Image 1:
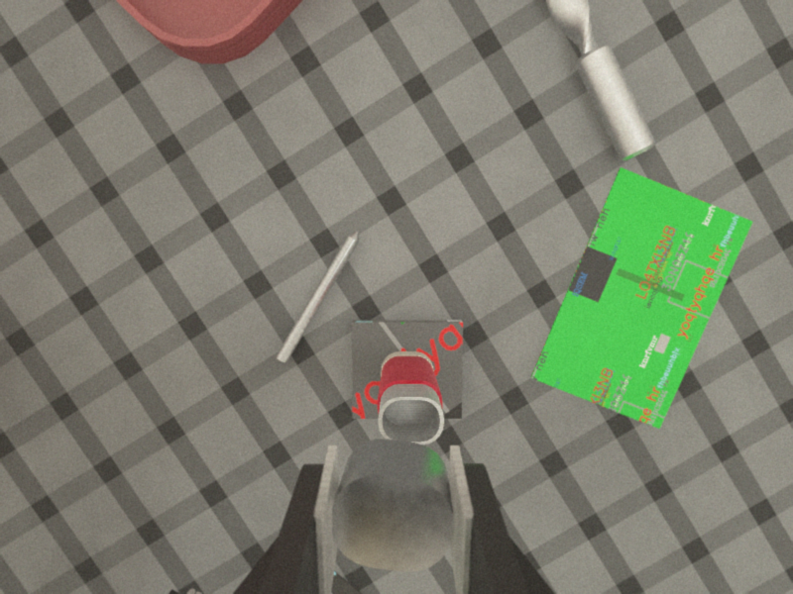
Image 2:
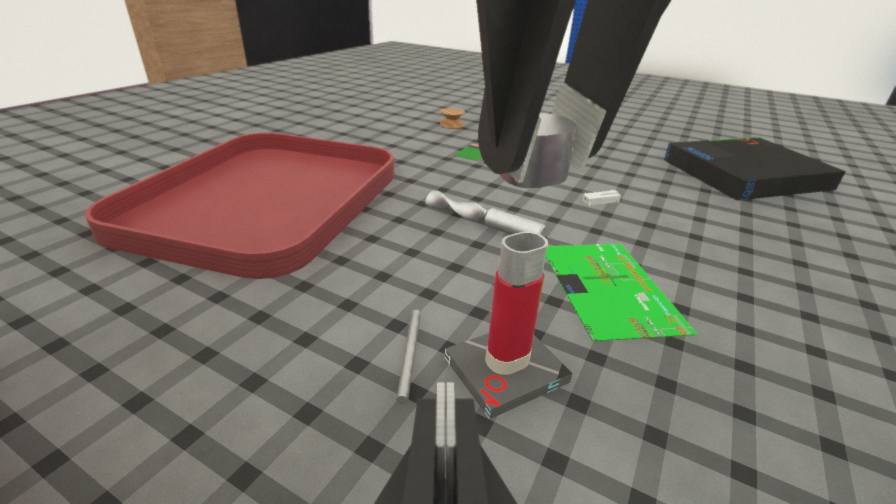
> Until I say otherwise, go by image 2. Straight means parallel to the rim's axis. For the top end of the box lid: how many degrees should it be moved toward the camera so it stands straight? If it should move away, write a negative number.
-3°
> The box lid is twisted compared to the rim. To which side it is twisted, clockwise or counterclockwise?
Clockwise
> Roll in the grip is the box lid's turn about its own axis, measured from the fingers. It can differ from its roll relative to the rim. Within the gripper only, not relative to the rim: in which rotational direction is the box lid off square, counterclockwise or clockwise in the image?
Clockwise
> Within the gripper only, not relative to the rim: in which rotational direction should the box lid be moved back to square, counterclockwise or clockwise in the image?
Counterclockwise
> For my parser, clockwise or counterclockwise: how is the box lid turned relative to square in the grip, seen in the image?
clockwise
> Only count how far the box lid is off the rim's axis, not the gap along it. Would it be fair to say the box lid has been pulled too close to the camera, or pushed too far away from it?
pulled
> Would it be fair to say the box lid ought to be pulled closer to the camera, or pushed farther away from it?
pushed
